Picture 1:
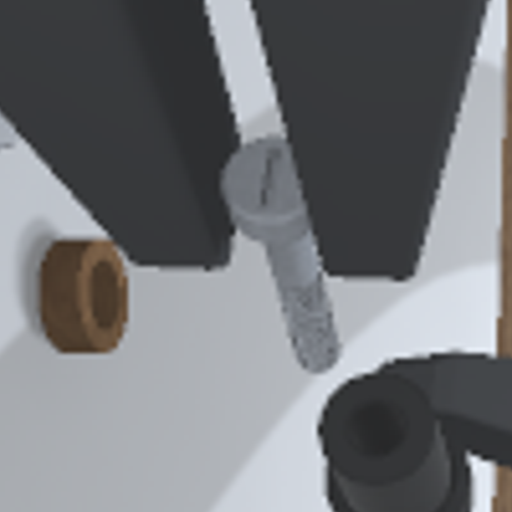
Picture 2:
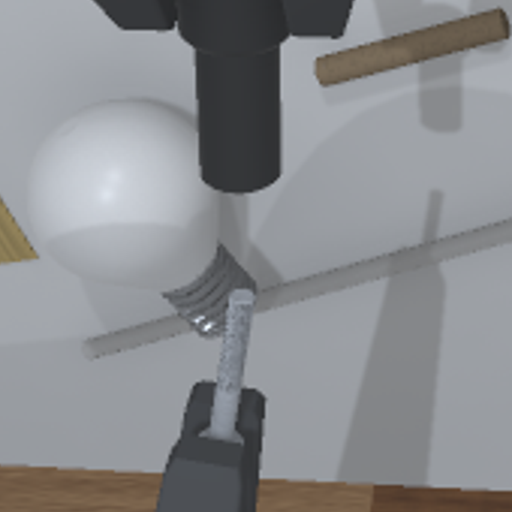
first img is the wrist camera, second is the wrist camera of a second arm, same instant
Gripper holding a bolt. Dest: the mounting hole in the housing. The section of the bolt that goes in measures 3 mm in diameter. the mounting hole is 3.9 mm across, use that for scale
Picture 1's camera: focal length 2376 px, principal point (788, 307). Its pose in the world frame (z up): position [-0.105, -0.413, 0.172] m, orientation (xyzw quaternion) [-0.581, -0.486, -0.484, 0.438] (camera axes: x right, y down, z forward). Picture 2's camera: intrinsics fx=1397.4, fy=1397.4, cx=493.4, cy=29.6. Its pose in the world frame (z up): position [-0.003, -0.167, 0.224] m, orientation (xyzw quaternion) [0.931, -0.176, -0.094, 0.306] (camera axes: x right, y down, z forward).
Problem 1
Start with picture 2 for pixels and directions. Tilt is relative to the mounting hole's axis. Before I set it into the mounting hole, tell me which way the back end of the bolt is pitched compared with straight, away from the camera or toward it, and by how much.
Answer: Away from the camera by 2°
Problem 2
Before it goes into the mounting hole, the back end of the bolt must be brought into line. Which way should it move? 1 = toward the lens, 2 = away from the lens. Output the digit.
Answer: 1
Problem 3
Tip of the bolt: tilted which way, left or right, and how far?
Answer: 9° to the right
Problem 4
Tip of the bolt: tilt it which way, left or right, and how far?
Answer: 9° to the left
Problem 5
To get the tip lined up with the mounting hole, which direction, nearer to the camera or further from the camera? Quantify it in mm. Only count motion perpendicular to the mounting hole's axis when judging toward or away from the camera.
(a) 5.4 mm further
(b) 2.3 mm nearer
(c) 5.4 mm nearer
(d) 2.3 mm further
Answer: b
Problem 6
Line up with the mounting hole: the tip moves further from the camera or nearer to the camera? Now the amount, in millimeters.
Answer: Nearer, 2.3 mm
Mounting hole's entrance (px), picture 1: (376, 427)
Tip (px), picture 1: (318, 354)
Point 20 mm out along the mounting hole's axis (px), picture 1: (347, 355)
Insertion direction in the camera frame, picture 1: [-0.07, 0.28, 0.96]
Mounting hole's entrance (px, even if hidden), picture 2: (241, 174)
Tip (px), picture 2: (242, 295)
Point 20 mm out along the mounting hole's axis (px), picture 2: (246, 327)
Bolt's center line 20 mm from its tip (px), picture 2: (221, 431)
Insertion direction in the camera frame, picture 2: [0.05, -0.91, -0.42]
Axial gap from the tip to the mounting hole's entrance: 17.3 mm
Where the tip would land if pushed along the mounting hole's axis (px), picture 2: (238, 163)
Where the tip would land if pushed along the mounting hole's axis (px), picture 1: (347, 416)
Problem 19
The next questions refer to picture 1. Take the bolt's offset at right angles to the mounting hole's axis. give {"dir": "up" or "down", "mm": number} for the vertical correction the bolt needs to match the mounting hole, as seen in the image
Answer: {"dir": "down", "mm": 0.8}
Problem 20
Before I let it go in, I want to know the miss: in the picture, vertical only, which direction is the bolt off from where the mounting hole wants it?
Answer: Up
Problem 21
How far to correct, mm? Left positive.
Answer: -2.2 mm
